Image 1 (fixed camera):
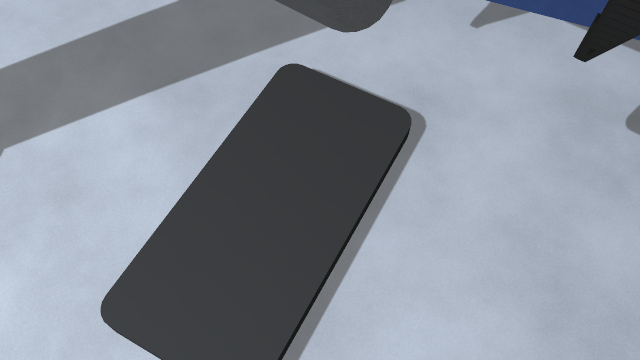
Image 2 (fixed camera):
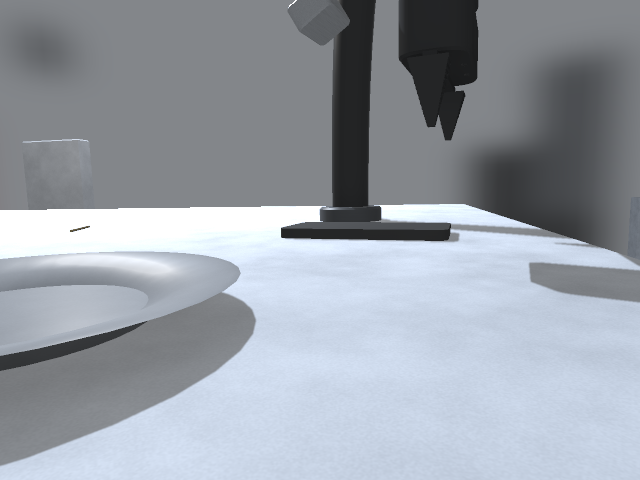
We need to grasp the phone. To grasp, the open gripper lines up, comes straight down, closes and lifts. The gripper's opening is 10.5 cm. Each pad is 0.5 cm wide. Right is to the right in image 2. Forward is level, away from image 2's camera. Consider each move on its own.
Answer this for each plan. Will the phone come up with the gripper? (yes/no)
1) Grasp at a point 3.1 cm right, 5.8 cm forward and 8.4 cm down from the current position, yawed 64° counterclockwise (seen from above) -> no
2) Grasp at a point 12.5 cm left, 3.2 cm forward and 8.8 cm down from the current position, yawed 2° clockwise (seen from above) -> no
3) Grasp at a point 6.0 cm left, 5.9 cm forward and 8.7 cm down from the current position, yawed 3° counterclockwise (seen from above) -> yes
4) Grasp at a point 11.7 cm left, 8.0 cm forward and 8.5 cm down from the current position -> yes
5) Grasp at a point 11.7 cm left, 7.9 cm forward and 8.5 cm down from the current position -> yes
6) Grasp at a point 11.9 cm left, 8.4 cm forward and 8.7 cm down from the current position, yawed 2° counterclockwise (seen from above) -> yes
